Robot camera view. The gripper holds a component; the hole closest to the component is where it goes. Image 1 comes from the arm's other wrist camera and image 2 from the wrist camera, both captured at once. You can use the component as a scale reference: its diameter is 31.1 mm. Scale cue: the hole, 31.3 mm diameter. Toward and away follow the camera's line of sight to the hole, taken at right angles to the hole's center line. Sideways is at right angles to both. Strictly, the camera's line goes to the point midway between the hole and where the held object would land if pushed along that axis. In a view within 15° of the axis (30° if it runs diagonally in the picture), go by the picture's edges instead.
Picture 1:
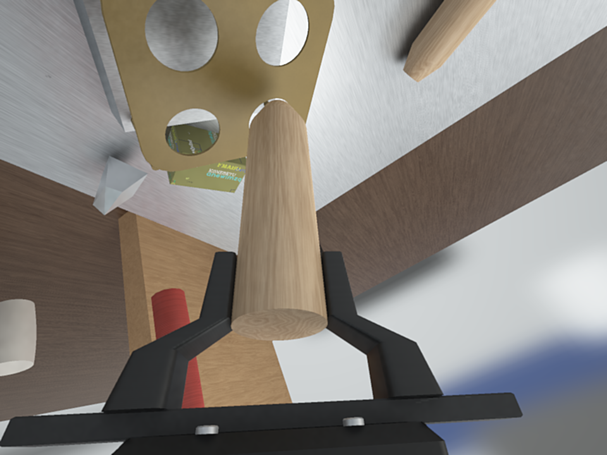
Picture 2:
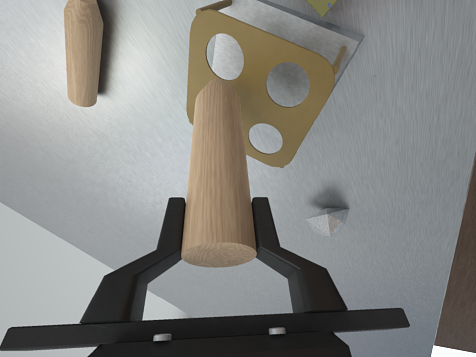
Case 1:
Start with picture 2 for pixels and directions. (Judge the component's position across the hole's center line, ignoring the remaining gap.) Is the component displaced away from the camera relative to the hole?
Yes
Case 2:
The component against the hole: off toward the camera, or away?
away
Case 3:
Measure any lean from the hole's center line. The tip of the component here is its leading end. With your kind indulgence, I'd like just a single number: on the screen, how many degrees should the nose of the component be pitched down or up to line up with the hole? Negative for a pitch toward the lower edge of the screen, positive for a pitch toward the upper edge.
-23°
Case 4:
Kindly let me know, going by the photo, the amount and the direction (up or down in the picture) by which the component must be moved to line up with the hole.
Up, 14.2 mm
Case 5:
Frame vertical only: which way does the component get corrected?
Toward the top
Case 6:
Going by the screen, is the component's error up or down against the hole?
The error is down on the screen.
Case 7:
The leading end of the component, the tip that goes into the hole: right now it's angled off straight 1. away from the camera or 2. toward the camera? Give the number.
1
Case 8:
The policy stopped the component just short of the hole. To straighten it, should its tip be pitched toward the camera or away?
Its tip should be pitched toward the camera.
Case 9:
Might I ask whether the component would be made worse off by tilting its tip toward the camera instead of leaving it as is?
No
